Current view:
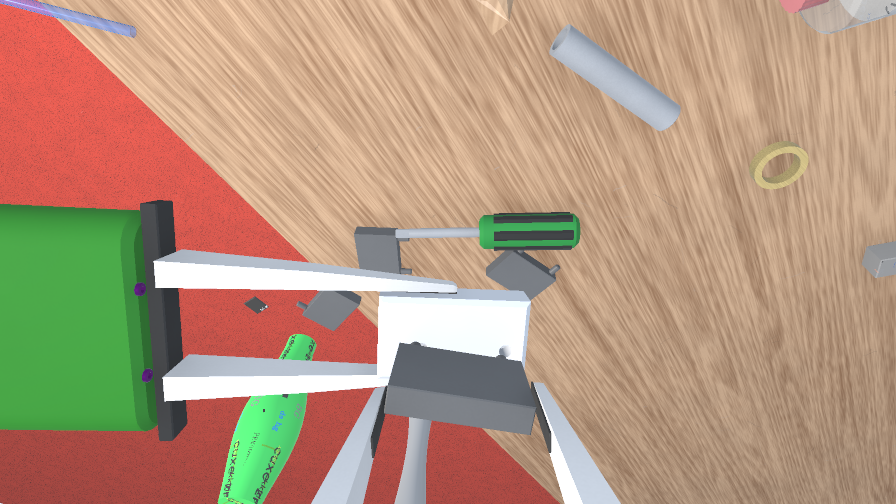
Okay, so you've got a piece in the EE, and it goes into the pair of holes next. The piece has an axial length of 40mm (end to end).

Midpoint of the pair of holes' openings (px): [463, 350]
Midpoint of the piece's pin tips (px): [458, 353]
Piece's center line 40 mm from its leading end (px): [460, 410]
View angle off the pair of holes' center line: 25.1°
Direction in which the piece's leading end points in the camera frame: [0.00, -0.20, 0.98]
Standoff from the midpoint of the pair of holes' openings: 0.0028 m
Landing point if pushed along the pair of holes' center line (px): [457, 350]

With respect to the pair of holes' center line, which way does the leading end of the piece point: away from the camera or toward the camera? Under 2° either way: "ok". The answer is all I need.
ok

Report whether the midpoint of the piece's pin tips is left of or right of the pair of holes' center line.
Left

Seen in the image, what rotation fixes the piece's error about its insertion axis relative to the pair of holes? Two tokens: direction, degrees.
anticlockwise 6.0

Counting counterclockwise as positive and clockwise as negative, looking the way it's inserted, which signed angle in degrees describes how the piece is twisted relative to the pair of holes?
-6.0°

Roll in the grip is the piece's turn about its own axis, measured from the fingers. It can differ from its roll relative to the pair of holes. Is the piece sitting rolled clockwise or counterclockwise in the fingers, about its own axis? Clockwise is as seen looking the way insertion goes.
Clockwise

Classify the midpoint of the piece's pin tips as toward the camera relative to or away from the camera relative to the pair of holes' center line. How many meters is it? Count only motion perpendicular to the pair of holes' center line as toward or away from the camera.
Toward, 0.0006 m

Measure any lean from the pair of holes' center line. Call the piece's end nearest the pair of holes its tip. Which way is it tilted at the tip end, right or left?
right
